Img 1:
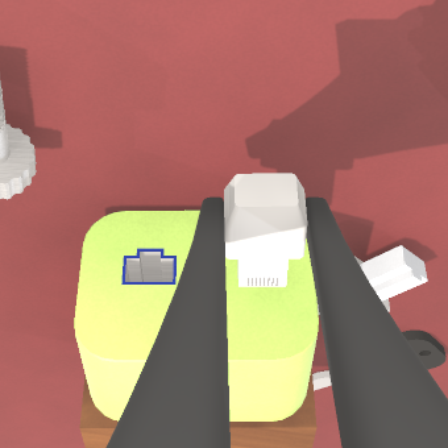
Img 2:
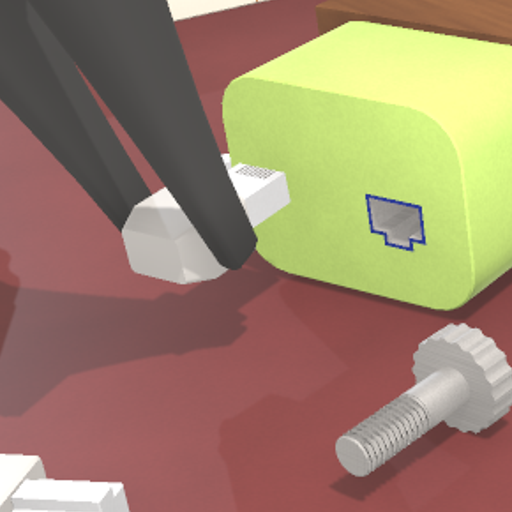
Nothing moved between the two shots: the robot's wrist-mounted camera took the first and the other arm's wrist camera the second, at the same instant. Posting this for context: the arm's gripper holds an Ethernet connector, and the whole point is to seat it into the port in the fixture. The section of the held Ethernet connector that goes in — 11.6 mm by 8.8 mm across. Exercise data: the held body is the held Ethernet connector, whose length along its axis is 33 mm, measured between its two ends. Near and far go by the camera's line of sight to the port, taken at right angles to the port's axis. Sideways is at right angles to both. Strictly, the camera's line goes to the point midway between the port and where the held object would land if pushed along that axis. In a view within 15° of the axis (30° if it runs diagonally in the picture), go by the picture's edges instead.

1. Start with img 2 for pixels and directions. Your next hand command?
Swing the Ethernet connector's rear end 2 deg toward the top of the picture, pivoting on its tip. Move the Ethernet connector 19.8 mm toward the bottom of the picture and 20.5 mm nearer to the camera. Then push it straight in.
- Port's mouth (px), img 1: (149, 270)
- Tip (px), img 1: (261, 275)
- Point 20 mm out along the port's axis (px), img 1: (144, 223)
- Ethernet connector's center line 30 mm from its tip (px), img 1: (265, 197)
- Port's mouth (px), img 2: (395, 219)
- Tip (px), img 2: (265, 182)
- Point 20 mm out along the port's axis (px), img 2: (332, 262)
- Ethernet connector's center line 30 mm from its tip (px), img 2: (162, 250)
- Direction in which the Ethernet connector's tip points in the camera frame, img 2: [0.45, -0.49, 0.74]
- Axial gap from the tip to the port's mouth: 4.8 mm
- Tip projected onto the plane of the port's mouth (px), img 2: (281, 173)
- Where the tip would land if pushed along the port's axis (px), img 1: (260, 286)

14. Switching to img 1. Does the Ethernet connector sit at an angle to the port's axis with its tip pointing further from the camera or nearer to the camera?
Nearer

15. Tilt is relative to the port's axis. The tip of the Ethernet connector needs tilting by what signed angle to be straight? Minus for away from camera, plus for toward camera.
-3°
